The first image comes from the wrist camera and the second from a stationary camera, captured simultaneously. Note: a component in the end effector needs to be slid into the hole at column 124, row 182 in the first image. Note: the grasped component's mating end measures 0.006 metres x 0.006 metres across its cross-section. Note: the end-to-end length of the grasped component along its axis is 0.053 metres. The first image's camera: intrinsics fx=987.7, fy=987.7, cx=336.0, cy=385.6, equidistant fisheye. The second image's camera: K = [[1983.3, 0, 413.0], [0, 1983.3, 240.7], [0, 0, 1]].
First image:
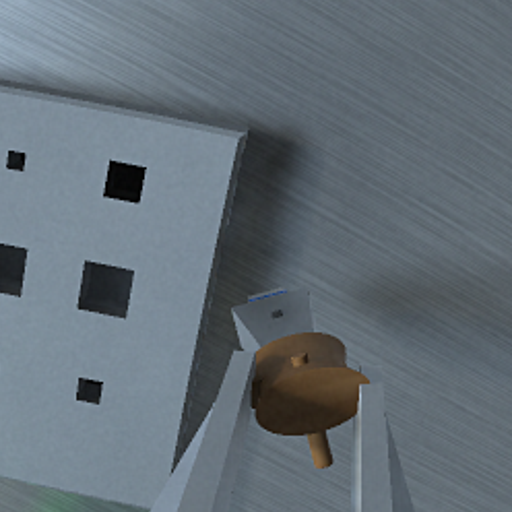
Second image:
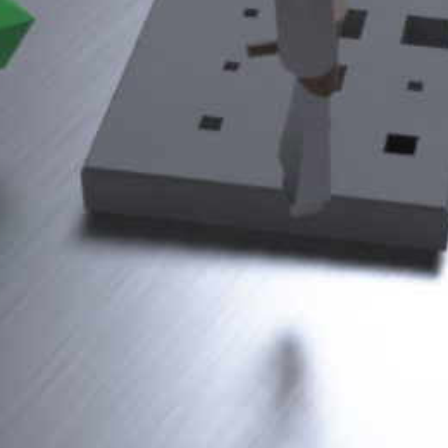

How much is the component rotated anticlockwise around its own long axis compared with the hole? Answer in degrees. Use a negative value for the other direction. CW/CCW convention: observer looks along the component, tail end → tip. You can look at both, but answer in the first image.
26

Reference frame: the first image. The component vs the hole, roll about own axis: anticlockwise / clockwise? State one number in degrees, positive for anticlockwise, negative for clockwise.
26

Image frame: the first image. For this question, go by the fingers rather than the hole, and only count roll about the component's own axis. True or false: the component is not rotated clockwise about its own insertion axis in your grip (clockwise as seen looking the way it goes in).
True

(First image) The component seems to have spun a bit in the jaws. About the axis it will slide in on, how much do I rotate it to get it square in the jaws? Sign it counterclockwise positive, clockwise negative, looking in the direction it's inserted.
-20°

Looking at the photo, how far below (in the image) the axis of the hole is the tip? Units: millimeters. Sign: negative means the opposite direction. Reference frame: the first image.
20

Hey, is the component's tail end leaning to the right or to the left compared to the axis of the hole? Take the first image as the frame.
Right

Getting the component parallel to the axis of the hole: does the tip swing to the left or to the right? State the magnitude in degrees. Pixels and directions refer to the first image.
7° right

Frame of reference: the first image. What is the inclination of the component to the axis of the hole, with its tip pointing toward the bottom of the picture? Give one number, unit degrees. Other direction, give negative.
4

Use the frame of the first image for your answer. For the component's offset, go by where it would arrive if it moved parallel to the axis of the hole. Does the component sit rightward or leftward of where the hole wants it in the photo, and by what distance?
Rightward, 24 mm

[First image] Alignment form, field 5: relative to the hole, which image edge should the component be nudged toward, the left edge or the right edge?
Left edge
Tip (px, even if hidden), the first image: (268, 305)
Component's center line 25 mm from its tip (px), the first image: (285, 342)
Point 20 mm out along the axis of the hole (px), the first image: (101, 204)
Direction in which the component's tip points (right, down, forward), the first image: [-0.16, -0.28, 0.95]
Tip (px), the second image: (301, 210)
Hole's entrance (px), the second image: (401, 144)
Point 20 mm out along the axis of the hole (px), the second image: (403, 61)
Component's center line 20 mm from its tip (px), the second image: (308, 134)
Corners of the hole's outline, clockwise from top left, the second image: (387, 132), (419, 136), (414, 156), (382, 152)
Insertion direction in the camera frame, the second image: [-0.02, 0.74, 0.67]
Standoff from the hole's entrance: 4 mm
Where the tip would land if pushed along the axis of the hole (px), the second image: (301, 228)
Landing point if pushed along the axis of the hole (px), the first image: (269, 298)

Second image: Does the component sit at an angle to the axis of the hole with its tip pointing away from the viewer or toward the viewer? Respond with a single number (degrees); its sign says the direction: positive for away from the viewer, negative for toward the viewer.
7

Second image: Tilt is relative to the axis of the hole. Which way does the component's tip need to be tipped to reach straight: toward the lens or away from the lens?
Toward the lens, by 7°.

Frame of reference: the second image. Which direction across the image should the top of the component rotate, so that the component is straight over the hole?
Left

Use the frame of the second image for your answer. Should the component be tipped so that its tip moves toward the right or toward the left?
Its tip should move toward the right.
